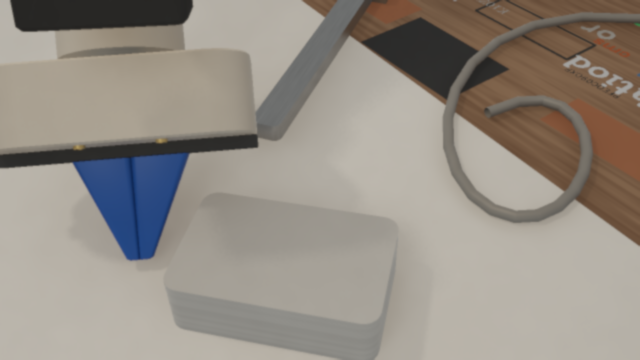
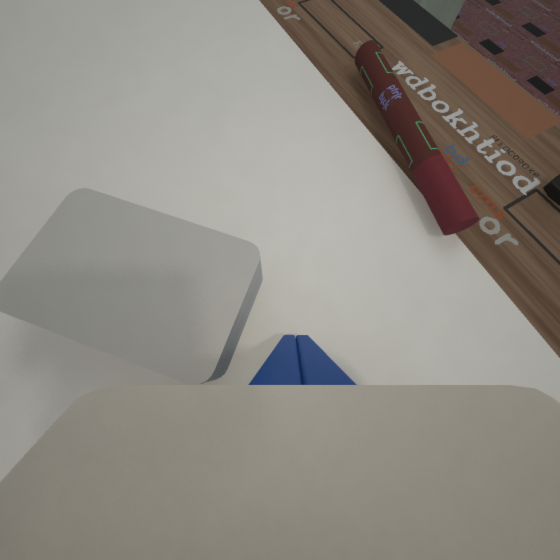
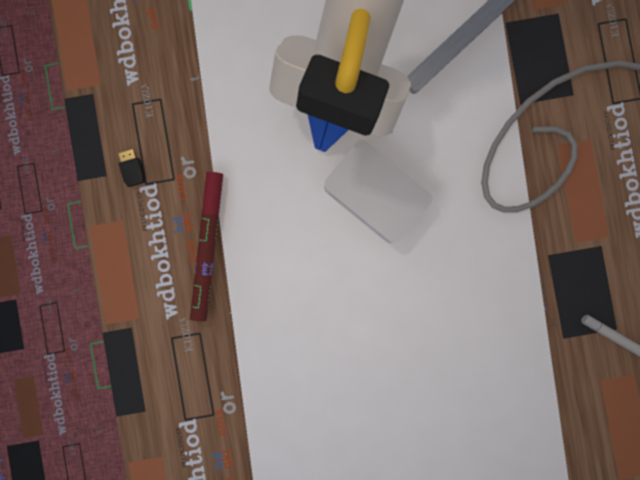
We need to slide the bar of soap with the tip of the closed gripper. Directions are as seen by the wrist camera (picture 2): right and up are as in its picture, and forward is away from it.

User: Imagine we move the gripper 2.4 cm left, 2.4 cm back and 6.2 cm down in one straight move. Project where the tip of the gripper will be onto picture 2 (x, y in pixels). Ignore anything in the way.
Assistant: (231, 535)

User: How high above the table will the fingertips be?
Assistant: 0.7 cm

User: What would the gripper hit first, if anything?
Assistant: Nothing

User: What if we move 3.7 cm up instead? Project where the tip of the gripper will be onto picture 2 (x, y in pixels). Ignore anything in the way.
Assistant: (295, 254)

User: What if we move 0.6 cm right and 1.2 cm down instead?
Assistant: (308, 364)
